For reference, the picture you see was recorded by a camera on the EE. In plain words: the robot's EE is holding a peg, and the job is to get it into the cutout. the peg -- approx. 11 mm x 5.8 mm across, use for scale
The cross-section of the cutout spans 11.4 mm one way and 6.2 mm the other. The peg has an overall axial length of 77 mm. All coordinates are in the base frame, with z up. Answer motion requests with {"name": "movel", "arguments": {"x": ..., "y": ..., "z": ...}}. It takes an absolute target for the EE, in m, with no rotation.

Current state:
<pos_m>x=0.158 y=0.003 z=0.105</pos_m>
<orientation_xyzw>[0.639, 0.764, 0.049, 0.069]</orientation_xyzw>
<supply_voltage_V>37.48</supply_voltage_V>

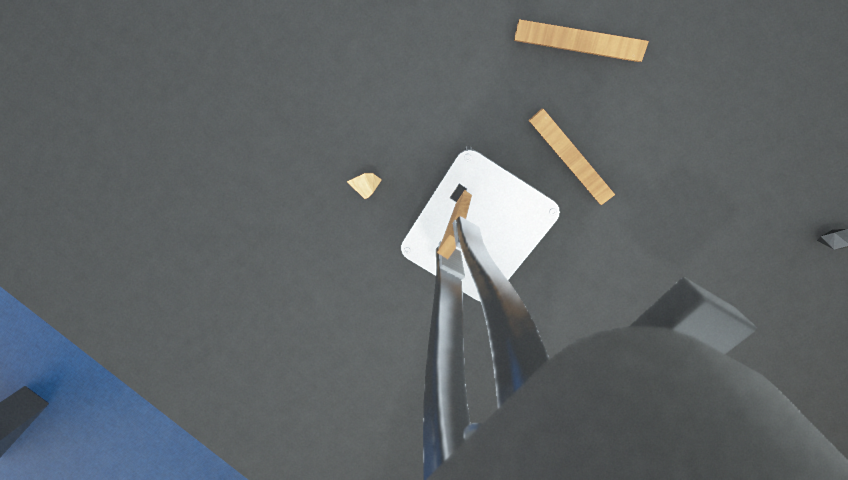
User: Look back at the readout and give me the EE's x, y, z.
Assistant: x=0.158 y=0.003 z=0.105
